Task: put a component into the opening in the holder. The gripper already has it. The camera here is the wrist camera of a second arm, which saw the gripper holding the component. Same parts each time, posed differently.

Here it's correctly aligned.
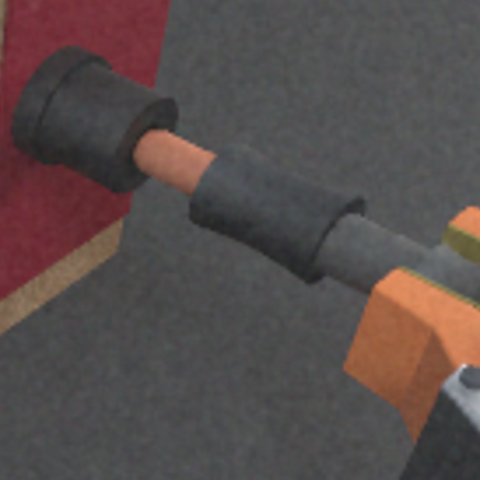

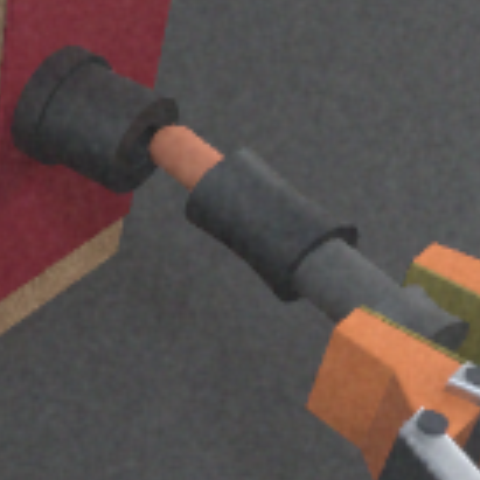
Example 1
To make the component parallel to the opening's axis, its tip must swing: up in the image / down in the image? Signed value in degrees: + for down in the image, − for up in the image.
11
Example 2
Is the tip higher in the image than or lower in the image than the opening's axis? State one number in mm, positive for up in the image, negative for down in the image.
3.3
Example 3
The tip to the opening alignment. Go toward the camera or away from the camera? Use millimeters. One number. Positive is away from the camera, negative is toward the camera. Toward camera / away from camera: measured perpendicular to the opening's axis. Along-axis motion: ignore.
-4.5
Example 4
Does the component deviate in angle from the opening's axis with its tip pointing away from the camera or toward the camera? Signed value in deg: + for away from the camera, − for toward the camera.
7
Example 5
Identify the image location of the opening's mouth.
x=144, y=146
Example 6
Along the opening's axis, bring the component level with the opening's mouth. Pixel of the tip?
x=159, y=137

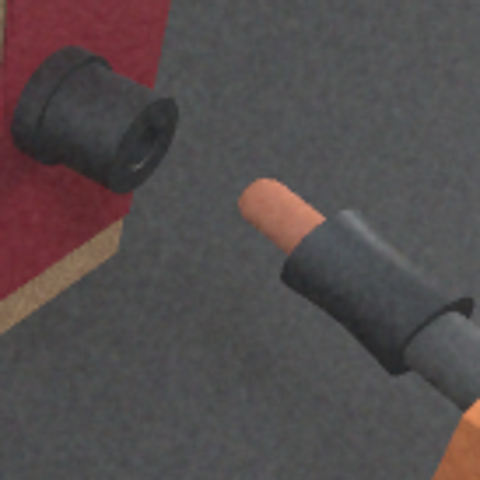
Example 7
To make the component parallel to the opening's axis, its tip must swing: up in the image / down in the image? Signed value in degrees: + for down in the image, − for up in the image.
12
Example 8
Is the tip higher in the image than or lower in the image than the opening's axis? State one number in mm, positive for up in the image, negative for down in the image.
1.3
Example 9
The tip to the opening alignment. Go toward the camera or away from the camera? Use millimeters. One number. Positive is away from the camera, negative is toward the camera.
-1.4
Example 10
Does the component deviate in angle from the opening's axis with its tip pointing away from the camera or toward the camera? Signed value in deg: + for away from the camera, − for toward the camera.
6
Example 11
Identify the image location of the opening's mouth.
x=144, y=146
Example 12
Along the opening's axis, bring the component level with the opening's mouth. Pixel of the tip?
x=149, y=142

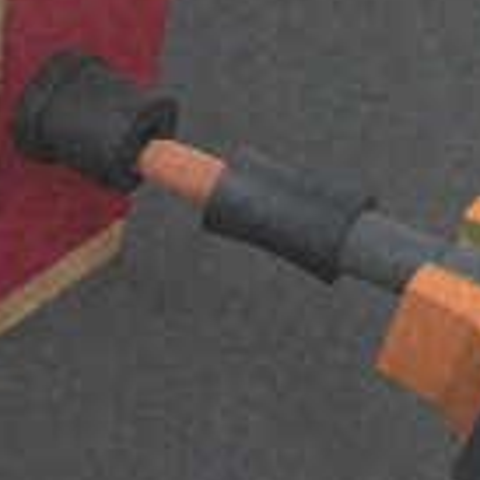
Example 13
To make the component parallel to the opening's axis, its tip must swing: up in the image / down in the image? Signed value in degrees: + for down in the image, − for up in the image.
-4
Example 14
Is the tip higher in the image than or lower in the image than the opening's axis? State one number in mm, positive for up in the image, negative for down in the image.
-1.6
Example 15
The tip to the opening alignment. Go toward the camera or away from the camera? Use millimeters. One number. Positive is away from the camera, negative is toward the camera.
0.1
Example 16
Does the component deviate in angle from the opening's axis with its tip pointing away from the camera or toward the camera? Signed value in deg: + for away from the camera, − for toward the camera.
-5
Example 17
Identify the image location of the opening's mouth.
x=144, y=146
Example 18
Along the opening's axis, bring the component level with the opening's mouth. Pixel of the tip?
x=140, y=152

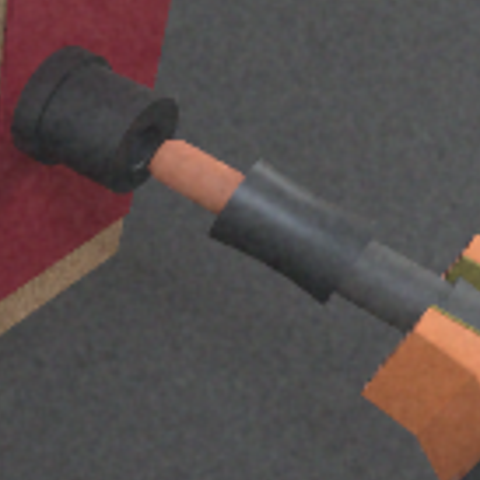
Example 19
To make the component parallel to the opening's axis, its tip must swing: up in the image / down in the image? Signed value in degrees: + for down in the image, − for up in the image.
3
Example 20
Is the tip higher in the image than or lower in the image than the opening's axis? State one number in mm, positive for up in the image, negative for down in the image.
0.0
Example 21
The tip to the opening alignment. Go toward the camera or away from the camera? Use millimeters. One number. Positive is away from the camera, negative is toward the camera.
0.0
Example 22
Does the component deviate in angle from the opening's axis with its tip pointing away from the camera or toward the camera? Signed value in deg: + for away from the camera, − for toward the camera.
-15
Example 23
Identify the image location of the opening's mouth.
x=144, y=146
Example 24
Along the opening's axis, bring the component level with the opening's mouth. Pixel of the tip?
x=144, y=147

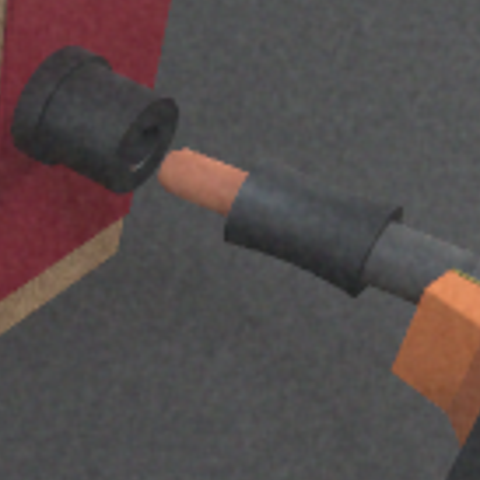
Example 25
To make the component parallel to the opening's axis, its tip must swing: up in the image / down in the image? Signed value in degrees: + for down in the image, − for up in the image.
-4
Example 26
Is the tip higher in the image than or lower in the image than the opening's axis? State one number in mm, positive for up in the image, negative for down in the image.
-1.6
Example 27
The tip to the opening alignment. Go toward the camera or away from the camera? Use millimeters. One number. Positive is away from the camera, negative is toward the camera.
1.1
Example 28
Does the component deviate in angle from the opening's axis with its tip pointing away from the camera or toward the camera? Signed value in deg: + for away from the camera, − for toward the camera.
-5
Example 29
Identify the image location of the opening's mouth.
x=144, y=146
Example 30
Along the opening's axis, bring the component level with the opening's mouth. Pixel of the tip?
x=138, y=152

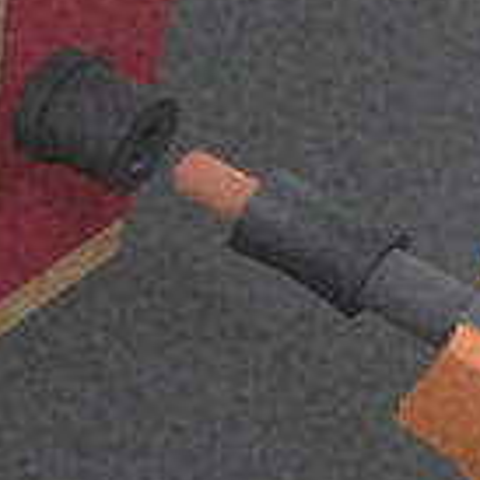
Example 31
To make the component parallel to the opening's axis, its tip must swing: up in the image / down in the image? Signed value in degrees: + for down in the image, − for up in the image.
2
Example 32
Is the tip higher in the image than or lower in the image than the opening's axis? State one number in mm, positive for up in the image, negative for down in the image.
-0.4
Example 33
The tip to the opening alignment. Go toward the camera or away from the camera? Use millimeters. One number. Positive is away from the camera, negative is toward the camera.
-1.8
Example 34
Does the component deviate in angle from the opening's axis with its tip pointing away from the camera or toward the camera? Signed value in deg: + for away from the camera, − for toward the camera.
-3
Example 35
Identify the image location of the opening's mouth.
x=144, y=146
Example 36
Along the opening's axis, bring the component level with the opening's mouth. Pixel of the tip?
x=146, y=150
